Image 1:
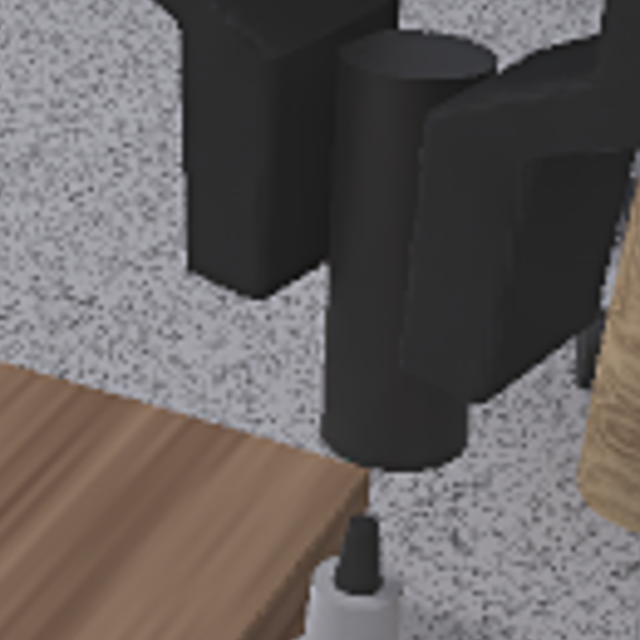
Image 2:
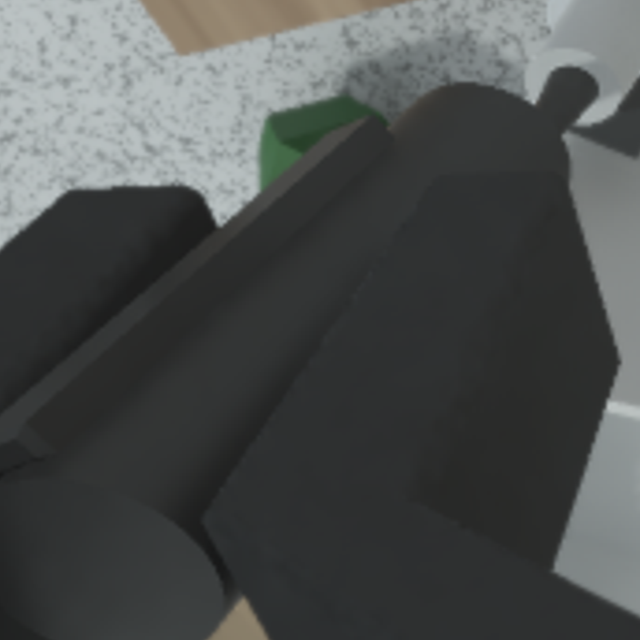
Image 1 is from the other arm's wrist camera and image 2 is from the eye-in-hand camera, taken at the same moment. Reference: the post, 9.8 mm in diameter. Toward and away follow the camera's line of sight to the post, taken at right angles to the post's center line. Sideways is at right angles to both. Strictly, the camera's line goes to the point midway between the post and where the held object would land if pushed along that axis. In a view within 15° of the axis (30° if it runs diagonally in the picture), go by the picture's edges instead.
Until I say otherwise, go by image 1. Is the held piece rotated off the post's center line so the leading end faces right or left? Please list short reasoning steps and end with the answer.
Leading end at (394, 438)
30 mm back along its center line: (412, 141)
If it were straight, that would be at (424, 155)
The difference has a component of 12.6 px left
At about 11.35 px/mm, that's 12.6 / 11.35 = 1.1 mm
Its tail end leans asin(1.1 / 30) = 2° that way, so its leading end points right
Answer: right
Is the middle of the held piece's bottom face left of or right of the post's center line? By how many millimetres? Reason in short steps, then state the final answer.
Leading end at (394, 438), post at (364, 522)
Gap along the axis ≈ 7.4 mm
Pushed straight on, it lands at (387, 503)
Its miss has a component of 20.7 px right
Scale that way ≈ 10.43 px/mm
Offset = 20.7 / 10.43 = 2.0 mm
Answer: 2.0 mm right
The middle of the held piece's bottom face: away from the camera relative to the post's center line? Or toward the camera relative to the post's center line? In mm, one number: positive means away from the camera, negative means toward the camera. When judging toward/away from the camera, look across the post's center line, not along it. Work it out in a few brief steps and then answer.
Image 1: leading end at (394, 438), post at (364, 522)
Image 2: leading end at (488, 152), post at (541, 134)
Let g be the gap along the axis, d the offset away from image 1's camera, and s the offset to the right in image 1
s ≈ 2.0 mm
In image 1 it looks 8.2 mm out along the axis: 0.82 g + 0.58 d = 8.2
In image 2 it looks -2.7 mm across the axis (right is positive): -0.93 d + 0.35 s = -2.7
Solving: g = 7.4 mm, d = 3.7 mm
Answer: 3.7
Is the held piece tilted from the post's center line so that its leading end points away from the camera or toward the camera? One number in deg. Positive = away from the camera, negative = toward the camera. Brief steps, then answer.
If it were straight, the held piece would be seen about 57° from end-on
It's seen about 63° from end-on
Its tail end leans 63 - 57 = 6° away from the camera, so its leading end points toward the camera
Answer: -6
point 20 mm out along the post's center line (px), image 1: (382, 342)
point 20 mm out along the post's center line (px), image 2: (427, 304)
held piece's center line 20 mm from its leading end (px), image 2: (322, 329)
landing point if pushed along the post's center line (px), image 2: (527, 97)
